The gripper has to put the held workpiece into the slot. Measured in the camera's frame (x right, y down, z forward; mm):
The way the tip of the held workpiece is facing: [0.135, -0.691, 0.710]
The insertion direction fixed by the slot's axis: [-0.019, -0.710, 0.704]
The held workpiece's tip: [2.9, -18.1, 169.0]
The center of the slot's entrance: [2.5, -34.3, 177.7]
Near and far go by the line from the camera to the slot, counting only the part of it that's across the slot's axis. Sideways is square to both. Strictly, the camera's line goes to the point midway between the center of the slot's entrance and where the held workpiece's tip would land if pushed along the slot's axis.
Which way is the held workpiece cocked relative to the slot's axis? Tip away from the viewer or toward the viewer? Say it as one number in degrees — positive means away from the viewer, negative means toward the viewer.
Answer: +1

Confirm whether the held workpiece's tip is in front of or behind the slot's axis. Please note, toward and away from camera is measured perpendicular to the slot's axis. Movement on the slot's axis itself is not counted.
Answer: Behind

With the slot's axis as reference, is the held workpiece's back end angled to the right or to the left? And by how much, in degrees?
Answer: 9° left
